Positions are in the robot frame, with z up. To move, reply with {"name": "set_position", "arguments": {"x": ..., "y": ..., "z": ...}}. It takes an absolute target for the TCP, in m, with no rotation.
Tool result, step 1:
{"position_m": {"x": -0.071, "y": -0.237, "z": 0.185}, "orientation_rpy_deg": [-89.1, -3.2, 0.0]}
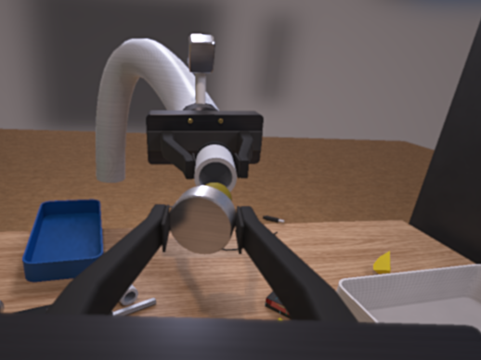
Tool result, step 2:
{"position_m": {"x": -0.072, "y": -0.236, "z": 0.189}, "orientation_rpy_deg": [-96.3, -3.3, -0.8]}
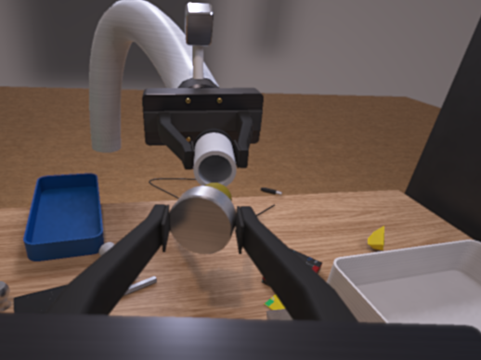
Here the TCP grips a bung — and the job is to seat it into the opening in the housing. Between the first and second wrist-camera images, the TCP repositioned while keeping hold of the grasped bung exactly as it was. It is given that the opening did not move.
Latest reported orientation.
[-96.3, -3.3, -0.8]
